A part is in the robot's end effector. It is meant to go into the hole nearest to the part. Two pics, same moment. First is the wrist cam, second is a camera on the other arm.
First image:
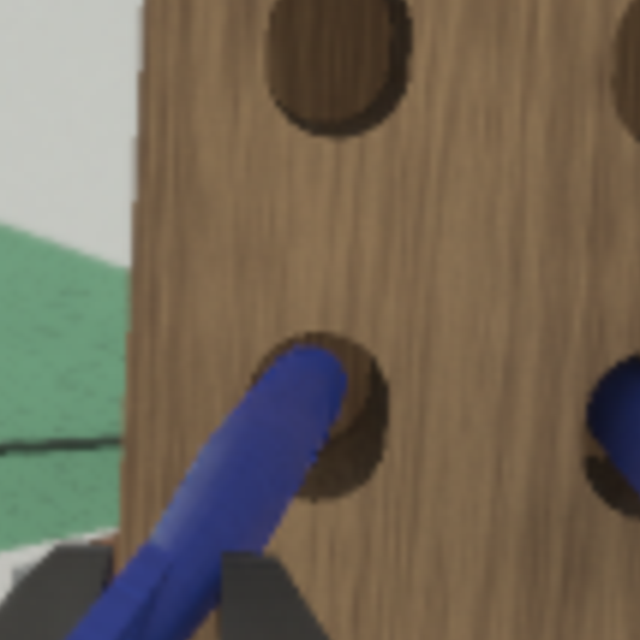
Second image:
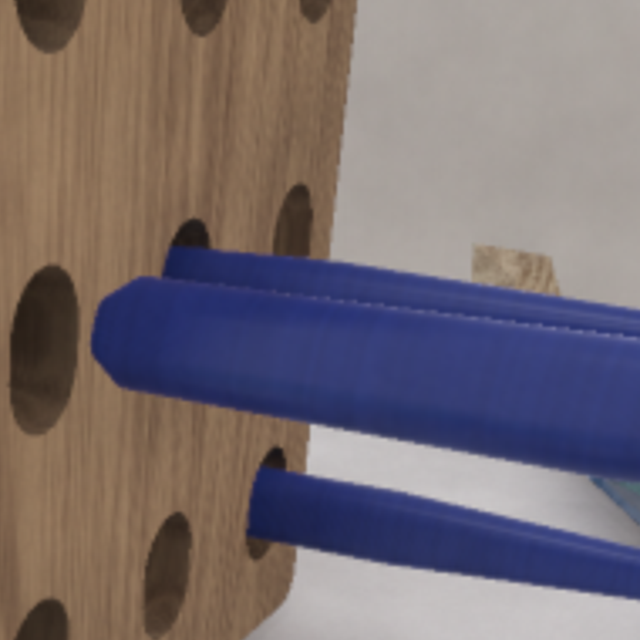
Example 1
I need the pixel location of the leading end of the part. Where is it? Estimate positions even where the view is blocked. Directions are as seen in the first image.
[304, 394]
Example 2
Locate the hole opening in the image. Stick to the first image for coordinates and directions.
[317, 417]
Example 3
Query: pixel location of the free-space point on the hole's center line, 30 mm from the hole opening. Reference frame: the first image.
[327, 473]
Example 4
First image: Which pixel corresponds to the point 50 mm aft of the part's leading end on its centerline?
[243, 482]
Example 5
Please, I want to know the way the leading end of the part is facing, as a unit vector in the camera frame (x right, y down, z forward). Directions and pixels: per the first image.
[0.20, -0.12, 0.97]
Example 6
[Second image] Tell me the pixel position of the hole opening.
[45, 352]
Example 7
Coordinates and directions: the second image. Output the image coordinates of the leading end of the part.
[105, 328]
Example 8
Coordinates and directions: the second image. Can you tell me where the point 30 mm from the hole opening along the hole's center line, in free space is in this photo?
[288, 387]
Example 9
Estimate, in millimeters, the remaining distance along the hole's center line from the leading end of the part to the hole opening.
8.9 mm
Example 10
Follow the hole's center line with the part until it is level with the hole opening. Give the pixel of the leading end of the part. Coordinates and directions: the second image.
[37, 319]
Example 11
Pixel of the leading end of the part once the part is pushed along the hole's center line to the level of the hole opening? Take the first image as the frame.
[302, 380]
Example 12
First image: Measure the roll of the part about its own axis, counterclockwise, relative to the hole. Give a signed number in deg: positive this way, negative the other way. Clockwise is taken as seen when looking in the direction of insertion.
-19
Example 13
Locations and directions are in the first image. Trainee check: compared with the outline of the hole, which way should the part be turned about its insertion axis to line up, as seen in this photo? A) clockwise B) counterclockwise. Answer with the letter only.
B
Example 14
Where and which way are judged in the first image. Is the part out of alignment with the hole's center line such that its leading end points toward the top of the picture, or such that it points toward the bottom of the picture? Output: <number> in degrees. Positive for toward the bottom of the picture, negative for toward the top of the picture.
1
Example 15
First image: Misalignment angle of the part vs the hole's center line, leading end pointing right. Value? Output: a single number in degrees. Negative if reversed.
8
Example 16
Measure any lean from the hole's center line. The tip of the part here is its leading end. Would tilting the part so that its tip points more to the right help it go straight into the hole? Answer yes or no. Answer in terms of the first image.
no
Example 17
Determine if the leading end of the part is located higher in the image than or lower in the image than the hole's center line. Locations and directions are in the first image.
higher
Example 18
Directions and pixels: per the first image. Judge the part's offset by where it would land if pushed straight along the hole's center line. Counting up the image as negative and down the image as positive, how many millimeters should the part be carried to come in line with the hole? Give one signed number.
+4.3 mm
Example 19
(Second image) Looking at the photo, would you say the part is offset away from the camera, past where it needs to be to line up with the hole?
No
